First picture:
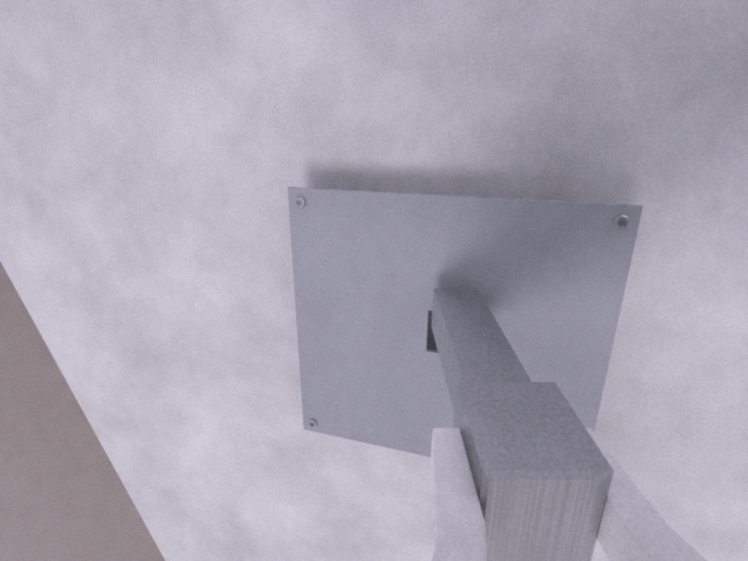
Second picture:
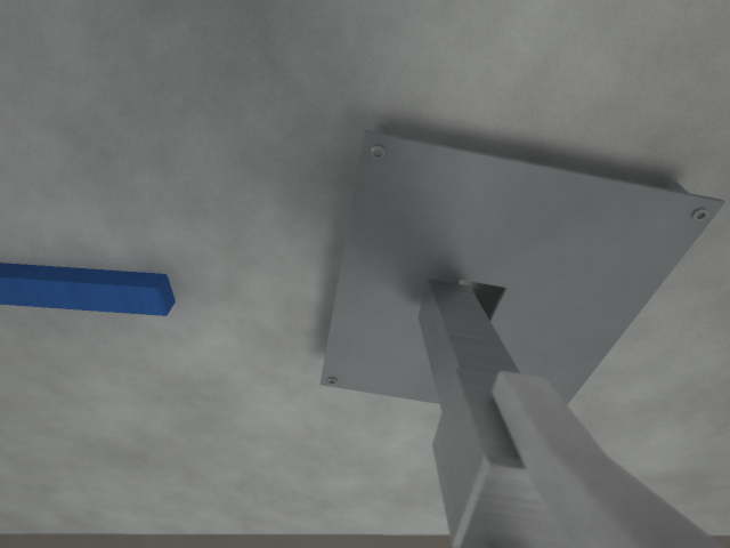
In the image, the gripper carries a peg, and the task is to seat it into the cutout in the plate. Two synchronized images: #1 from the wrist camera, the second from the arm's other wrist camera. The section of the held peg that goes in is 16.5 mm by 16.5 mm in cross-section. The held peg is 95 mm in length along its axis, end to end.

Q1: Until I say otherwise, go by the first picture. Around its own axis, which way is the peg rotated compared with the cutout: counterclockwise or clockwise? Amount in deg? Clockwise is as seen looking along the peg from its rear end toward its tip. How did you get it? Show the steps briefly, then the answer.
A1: Across its tip, its midline runs from (432, 307) to (475, 307)
Matched to the cutout, that would run from (432, 307) to (475, 307)
So it's rolled about 0°
Answer: 0°
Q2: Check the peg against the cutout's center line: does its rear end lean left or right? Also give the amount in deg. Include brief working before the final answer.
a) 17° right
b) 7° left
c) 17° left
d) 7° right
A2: Tip at (453, 307)
50 mm back along its center line: (483, 381)
If it were straight, that would be at (429, 375)
The difference has a component of 53.4 px right
At about 3.66 px/mm, that's 53.4 / 3.66 = 14.6 mm
Its rear end leans asin(14.6 / 50) = 17° that way, so its tip points left
Answer: a
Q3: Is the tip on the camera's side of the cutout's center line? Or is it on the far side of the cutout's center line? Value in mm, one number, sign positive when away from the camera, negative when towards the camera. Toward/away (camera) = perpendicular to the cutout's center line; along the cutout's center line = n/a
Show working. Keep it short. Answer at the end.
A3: The first picture: tip at (453, 307), cutout at (449, 334)
The second picture: tip at (443, 301), cutout at (475, 301)
Let g be the gap along the axis, d the offset away from the first picture's camera, and s the offset to the right in the first picture
s ≈ -1.9 mm
In the first picture it looks -10.3 mm out along the axis: 0.47 g + 0.88 d + 0.01 s = -10.3
In the second picture it looks -2.4 mm out along the axis: 0.67 g + 0.47 d - 0.57 s = -2.4
Solving: g = 4.8 mm, d = -14.2 mm
Answer: -14.2
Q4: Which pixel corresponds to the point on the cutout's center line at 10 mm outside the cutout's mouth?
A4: (446, 345)
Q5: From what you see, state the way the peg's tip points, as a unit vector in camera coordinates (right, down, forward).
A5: [0.00, -0.36, 0.93]
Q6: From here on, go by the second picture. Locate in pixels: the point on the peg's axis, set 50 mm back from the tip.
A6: (472, 375)
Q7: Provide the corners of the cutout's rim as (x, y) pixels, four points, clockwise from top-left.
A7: (460, 279), (507, 287), (490, 321), (446, 314)
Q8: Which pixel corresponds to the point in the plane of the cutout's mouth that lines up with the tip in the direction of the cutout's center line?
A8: (442, 292)
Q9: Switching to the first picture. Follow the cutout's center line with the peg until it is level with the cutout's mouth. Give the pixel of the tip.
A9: (455, 302)
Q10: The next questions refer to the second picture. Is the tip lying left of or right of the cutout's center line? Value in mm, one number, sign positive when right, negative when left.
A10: -12.5
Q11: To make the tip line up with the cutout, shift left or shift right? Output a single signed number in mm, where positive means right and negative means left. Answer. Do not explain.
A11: 12.5
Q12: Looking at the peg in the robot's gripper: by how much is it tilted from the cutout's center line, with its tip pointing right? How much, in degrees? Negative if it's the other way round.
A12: -8
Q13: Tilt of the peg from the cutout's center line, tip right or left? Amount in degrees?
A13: left, 8°
